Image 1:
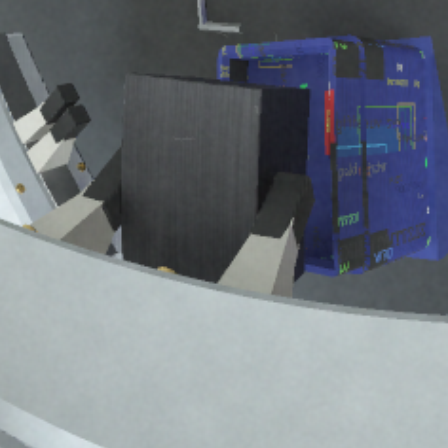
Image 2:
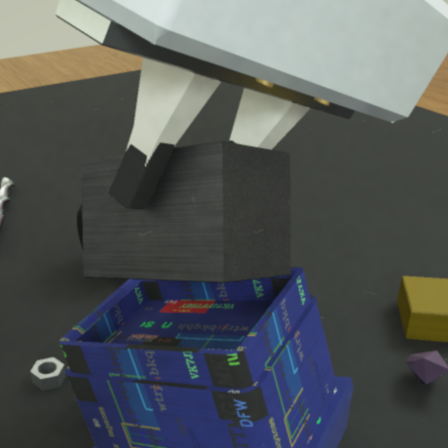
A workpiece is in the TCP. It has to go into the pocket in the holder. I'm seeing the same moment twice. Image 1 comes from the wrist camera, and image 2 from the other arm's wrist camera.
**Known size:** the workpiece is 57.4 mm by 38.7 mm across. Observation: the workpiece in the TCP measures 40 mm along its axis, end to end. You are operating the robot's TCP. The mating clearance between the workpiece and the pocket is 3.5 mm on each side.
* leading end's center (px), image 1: x=246, y=175
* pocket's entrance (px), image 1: x=271, y=154
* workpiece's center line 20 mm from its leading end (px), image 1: x=218, y=185
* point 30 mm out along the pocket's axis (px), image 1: x=197, y=157
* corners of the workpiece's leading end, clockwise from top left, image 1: x=195, y=77, x=310, y=88, x=304, y=272, x=190, y=251
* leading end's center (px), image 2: x=184, y=276
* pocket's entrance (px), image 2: x=179, y=305
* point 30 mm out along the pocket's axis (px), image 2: x=153, y=226
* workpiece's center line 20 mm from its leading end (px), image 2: x=184, y=216
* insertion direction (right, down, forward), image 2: [0.30, 0.89, 0.35]
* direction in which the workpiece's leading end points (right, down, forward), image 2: [0.02, 1.00, 0.06]
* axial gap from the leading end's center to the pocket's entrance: 11.2 mm
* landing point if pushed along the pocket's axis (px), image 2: x=194, y=305
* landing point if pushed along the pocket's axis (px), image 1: x=272, y=173
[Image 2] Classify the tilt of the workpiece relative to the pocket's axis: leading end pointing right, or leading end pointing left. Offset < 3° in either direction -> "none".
left
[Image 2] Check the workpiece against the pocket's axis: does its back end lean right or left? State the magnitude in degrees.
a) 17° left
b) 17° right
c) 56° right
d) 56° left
b
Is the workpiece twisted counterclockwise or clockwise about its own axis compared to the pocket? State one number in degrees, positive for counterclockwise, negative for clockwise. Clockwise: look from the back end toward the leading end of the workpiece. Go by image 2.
-5
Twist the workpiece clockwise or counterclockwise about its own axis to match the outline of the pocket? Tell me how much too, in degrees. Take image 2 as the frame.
5° counterclockwise
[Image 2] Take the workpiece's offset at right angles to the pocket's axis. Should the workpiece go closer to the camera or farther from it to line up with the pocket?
Farther
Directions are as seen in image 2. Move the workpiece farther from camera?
Yes
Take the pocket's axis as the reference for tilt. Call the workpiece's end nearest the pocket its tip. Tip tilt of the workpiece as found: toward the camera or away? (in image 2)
As found, the tip is tilted 18° toward the camera.
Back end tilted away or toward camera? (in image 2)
away
